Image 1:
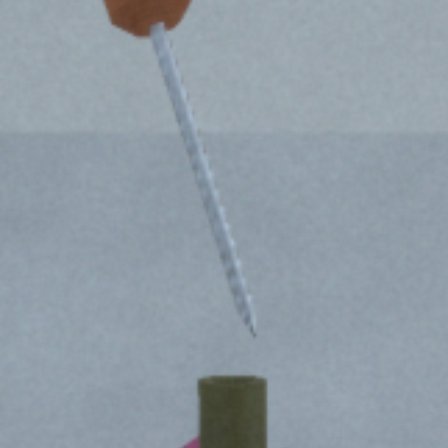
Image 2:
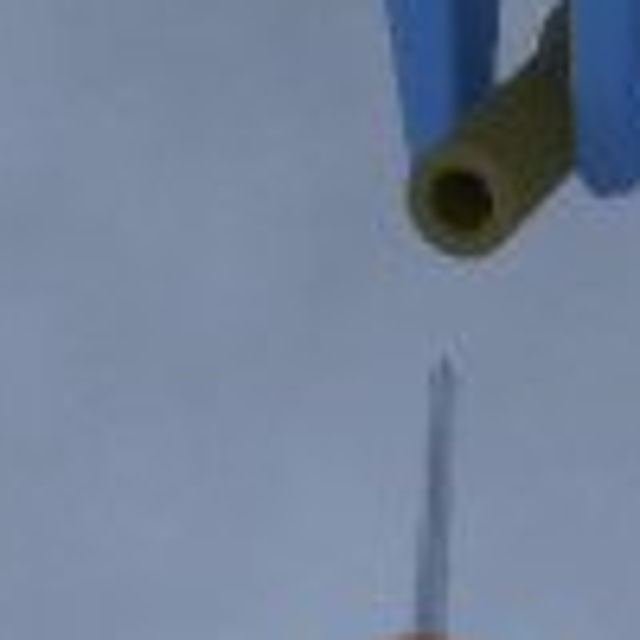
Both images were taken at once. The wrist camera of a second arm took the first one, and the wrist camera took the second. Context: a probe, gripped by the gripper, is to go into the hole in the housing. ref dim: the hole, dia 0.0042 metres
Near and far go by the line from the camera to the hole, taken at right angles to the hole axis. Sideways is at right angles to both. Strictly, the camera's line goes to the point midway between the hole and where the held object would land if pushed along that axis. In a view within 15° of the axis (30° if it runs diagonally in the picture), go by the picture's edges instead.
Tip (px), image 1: (254, 337)
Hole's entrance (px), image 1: (232, 379)
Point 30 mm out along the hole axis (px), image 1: (229, 97)
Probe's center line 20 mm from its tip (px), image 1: (202, 172)
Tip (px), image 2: (444, 358)
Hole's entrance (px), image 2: (460, 202)
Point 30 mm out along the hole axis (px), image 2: (266, 389)
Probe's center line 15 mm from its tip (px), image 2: (437, 477)
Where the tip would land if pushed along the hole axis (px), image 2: (465, 335)
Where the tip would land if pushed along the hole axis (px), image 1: (255, 368)

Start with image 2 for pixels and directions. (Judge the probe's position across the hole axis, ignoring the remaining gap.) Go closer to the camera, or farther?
Closer.

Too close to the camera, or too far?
Too far.

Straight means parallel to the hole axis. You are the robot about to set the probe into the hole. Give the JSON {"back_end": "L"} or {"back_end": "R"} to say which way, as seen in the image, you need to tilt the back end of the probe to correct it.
{"back_end": "L"}

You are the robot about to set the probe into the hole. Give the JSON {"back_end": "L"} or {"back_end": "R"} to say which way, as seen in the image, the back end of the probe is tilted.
{"back_end": "R"}

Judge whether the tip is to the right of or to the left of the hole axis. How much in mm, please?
6 mm right

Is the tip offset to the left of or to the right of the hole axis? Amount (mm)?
6 mm right
